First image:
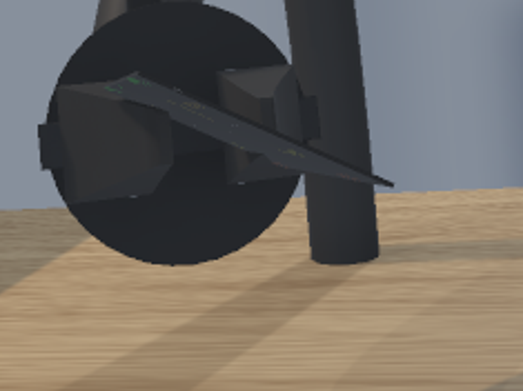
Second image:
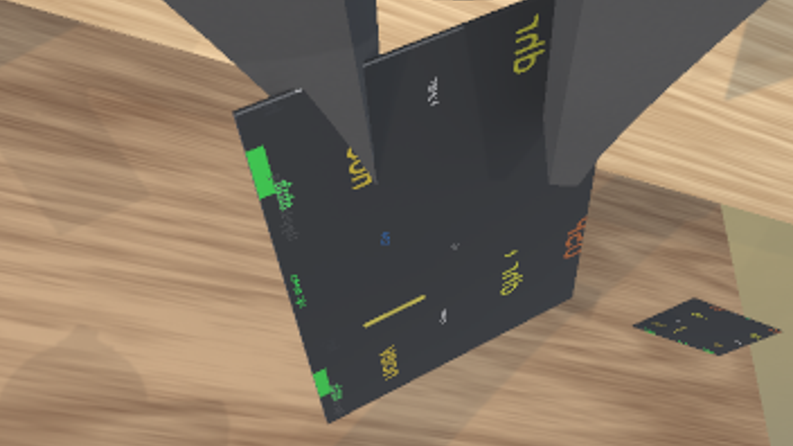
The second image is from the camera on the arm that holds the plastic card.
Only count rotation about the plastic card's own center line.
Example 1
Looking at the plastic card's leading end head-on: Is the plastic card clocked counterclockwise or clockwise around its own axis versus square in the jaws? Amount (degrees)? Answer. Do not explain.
29° clockwise

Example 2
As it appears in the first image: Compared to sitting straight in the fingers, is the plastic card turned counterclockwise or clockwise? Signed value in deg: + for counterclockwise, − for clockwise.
-29

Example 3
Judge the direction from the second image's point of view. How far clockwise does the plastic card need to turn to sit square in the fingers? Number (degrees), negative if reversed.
29

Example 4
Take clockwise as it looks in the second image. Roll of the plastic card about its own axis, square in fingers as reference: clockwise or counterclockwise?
Counterclockwise
